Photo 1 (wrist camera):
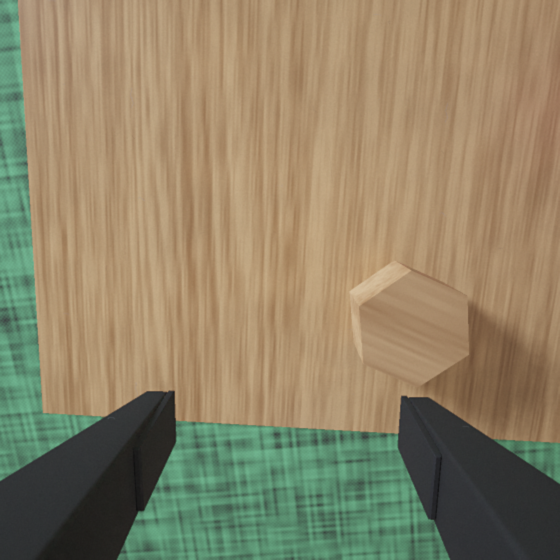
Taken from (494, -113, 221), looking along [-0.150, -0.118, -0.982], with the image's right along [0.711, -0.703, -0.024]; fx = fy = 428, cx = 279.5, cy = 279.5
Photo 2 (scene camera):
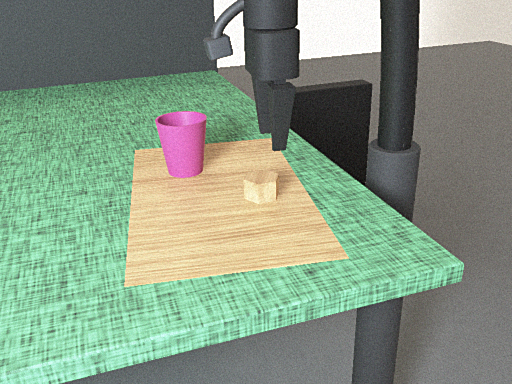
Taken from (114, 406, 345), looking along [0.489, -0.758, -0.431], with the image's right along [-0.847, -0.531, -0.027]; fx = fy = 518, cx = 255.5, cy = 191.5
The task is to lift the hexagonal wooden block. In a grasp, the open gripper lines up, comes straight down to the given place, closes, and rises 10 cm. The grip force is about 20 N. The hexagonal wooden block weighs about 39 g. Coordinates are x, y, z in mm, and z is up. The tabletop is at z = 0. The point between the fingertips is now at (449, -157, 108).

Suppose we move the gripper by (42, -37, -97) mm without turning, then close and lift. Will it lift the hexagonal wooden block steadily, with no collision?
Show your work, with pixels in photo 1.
Open fingertips: (335, 315) and (462, 317)
Their height above the table: 10 mm
Way in: clear.
The fingers overlap it by 21 mm from their tips.
Width at the pads: 50 mm
Once gripped, the pads press on it about 5° from head-on.
Weight: about 39 g
Center of mass: (405, 320), 1 mm horizontally from the middle of where it's gripped
The pads can hold that.
Answer: Yes.

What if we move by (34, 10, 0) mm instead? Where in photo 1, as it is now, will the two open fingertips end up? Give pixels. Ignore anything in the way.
(232, 313) and (467, 317)

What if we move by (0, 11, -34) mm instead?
(177, 348) and (354, 352)
